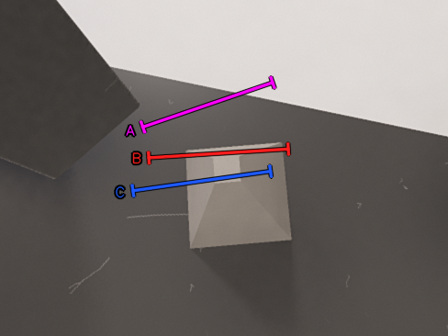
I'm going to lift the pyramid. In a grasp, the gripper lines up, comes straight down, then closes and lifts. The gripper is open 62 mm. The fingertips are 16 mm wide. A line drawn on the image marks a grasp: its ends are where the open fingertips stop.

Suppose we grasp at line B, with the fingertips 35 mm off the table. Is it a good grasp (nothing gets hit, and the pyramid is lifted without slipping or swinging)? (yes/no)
yes
